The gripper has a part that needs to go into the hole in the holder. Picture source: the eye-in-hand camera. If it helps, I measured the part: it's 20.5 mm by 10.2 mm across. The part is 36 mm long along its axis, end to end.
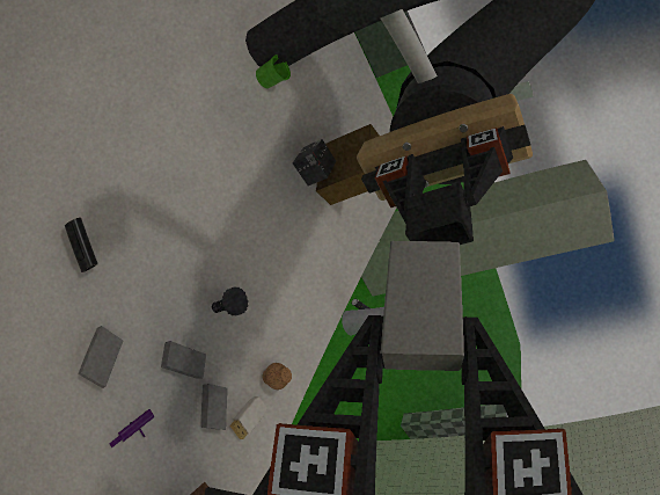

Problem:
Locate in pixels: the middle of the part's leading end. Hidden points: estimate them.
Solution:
(424, 252)

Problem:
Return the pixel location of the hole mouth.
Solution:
(439, 237)

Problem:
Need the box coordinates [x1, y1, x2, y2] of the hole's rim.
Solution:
[408, 220, 470, 253]

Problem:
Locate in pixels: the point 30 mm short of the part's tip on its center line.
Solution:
(422, 340)

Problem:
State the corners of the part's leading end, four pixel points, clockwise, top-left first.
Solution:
(390, 240), (459, 242), (457, 263), (392, 262)

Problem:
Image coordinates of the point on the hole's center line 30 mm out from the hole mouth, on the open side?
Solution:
(440, 295)

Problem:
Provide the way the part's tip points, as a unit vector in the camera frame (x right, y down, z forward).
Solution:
[0.03, -0.83, 0.55]

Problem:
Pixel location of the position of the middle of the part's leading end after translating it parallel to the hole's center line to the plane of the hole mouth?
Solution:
(426, 175)

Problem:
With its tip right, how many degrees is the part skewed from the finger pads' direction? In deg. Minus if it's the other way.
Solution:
0

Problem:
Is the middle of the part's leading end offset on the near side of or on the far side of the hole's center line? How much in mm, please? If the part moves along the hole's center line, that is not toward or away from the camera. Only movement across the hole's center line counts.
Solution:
Near side, 34.2 mm

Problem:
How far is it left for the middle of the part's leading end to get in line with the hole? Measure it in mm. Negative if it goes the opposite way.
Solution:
-5.4

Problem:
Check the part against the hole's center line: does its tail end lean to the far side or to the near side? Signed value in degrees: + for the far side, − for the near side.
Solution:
0

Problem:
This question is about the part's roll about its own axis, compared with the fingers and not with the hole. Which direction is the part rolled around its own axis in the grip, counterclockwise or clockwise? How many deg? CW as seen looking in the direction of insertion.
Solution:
0°

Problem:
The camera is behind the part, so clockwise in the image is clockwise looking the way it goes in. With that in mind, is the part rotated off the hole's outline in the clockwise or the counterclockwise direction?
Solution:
It's rotated off in the clockwise direction.

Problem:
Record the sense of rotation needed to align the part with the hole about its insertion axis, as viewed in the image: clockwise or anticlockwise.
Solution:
anticlockwise
